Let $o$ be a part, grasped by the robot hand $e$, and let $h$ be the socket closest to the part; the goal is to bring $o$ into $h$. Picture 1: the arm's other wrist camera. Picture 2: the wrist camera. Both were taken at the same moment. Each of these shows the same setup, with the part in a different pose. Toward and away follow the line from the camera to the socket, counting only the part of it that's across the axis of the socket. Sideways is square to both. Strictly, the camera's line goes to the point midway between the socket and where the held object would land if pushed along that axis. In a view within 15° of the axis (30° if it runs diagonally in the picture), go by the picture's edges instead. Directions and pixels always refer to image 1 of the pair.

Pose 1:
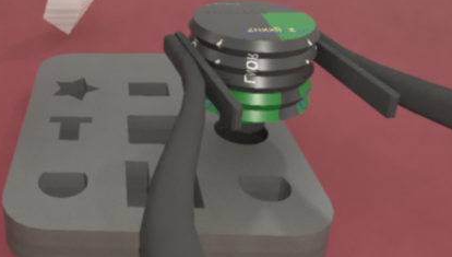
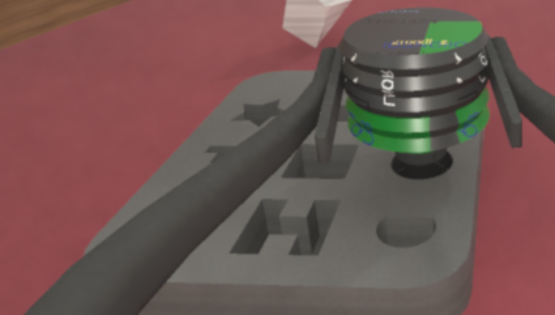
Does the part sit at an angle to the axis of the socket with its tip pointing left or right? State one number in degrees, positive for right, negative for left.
0
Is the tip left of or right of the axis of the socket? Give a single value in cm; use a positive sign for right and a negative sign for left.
0.00
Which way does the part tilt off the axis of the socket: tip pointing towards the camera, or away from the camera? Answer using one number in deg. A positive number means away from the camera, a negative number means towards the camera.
0
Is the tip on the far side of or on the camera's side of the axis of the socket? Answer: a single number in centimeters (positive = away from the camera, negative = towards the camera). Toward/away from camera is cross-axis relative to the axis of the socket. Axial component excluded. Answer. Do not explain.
0.00
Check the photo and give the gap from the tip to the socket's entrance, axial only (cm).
0.27

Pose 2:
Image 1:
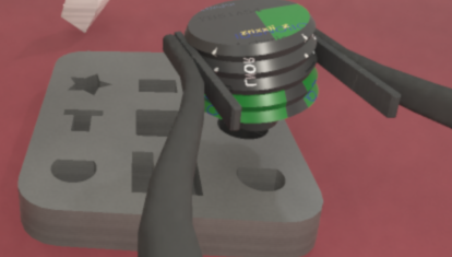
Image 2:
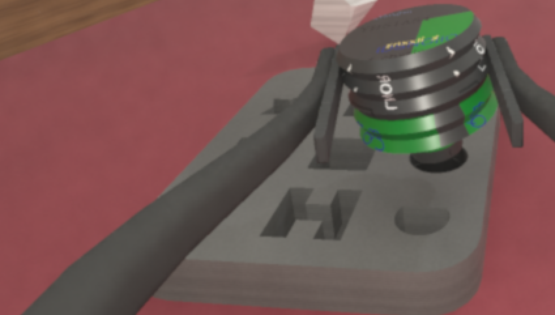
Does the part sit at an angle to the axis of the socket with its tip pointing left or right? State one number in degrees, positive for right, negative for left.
9
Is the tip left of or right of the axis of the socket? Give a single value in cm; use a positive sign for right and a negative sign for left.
0.33
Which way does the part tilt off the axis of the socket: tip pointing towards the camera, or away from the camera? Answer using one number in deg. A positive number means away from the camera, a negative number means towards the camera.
4
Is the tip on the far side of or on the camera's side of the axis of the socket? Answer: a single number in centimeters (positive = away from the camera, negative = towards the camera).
-0.75
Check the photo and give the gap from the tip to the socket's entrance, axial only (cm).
0.71

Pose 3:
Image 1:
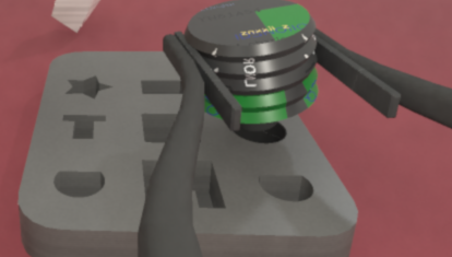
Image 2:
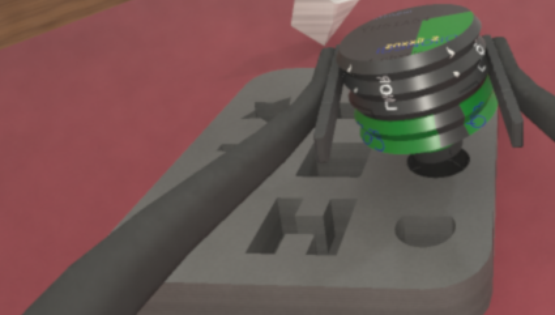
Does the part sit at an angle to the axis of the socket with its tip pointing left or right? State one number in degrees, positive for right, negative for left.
9
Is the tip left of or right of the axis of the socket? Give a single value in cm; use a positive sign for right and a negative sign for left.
-0.10
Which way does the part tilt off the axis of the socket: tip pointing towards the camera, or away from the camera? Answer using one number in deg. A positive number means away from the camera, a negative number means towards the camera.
5
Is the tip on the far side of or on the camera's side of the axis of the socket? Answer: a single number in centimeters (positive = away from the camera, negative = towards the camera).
0.22
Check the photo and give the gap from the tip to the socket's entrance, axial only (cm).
0.15
